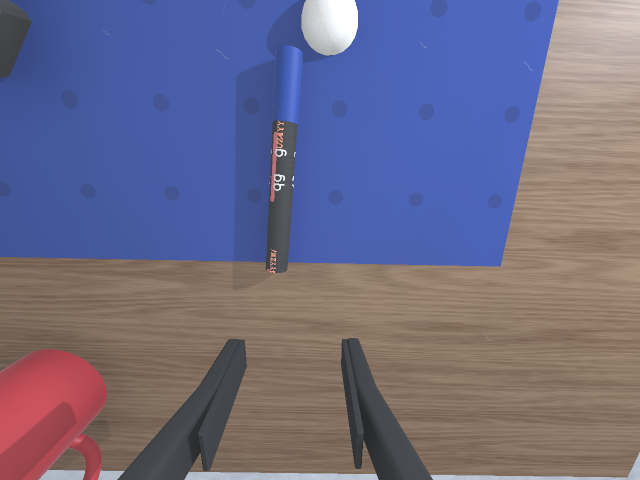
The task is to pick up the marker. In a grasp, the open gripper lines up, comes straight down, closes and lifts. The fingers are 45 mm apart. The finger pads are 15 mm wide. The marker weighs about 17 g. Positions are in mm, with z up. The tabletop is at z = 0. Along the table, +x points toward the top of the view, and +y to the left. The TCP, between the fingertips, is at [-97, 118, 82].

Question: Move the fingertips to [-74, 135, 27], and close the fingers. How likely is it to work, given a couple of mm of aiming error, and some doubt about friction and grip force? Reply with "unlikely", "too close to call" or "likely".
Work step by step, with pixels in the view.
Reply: Open fingertips: [240, 265] and [308, 265]
Their height above the table: 27 mm
Way in: clear.
Between the pads: nothing. They close 11 mm short of it.
Answer: unlikely

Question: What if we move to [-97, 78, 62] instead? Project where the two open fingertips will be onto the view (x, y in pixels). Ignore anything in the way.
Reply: [328, 326] and [409, 326]

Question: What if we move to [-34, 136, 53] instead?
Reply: [218, 209] and [305, 210]

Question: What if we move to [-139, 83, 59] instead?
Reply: [320, 384] and [394, 383]

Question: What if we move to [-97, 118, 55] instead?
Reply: [258, 320] and [336, 320]
